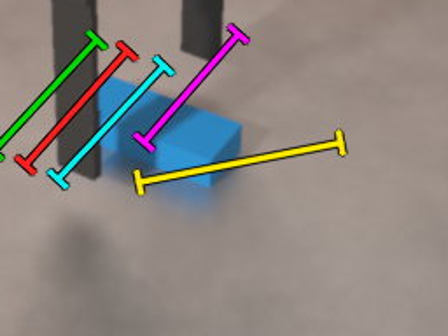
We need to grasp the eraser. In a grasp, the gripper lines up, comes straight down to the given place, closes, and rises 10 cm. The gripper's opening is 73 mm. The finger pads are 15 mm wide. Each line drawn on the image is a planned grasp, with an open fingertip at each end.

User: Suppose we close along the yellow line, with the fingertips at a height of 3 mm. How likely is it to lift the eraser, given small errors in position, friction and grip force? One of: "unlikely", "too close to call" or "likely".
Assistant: unlikely
